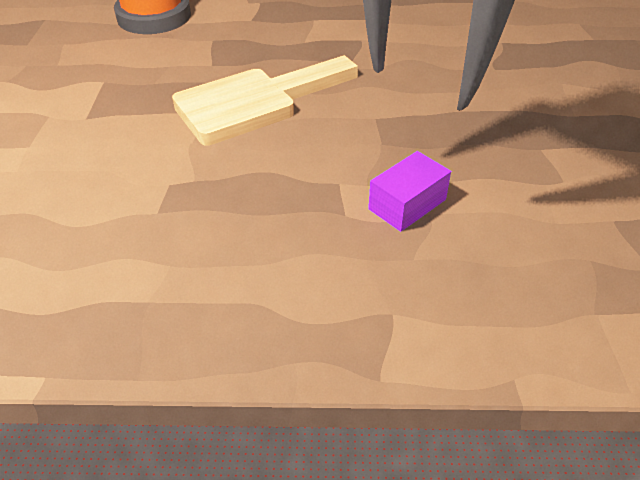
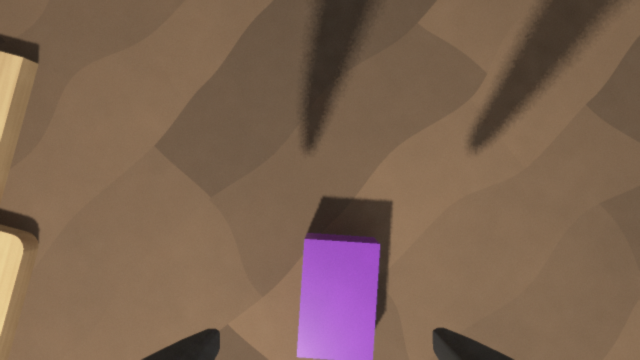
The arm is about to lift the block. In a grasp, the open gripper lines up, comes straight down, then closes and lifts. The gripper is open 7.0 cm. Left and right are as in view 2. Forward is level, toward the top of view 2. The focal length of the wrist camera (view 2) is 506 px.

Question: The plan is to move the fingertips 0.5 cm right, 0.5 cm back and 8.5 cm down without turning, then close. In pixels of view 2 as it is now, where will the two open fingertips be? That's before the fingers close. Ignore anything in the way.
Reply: (265, 298) and (406, 297)

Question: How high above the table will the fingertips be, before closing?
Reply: 2.1 cm

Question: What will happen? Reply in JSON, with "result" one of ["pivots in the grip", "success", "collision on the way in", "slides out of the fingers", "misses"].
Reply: {"result": "success"}

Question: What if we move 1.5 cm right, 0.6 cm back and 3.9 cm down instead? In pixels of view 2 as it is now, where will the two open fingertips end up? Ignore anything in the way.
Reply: (276, 324) and (449, 324)

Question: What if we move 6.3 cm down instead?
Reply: (248, 297) and (402, 297)

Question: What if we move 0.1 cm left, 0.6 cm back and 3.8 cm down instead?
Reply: (237, 326) and (411, 325)

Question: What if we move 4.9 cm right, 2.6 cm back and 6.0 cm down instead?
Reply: (357, 357) and (514, 356)
